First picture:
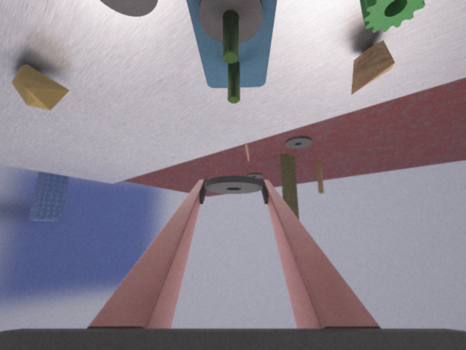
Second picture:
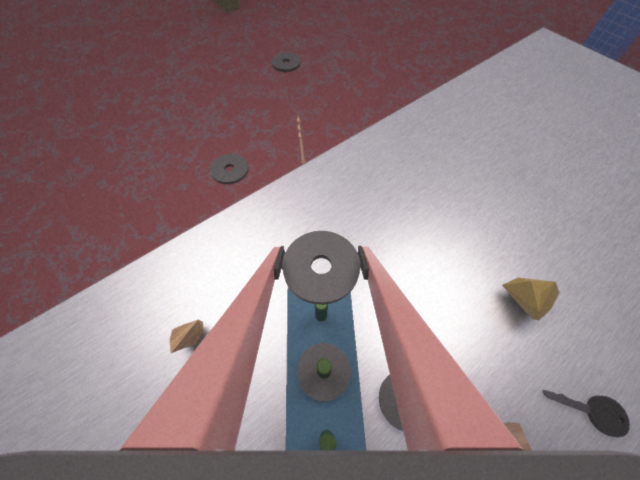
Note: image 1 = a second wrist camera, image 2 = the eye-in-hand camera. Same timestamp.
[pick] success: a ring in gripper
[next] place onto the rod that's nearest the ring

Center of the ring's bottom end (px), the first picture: (233, 182)
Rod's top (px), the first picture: (233, 100)
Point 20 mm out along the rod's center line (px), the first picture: (233, 122)
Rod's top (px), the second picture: (321, 303)
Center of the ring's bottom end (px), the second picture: (321, 267)
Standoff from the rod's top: 69.2 mm
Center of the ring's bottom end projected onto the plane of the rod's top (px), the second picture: (321, 305)
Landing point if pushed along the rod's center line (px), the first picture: (233, 99)
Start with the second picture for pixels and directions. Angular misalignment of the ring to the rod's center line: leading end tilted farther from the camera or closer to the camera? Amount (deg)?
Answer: 0°
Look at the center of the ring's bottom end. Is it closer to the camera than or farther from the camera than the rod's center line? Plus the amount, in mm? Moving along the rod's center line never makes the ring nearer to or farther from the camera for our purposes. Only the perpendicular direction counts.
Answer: 1.7 mm closer
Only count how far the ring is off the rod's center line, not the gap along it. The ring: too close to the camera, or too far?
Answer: Too close
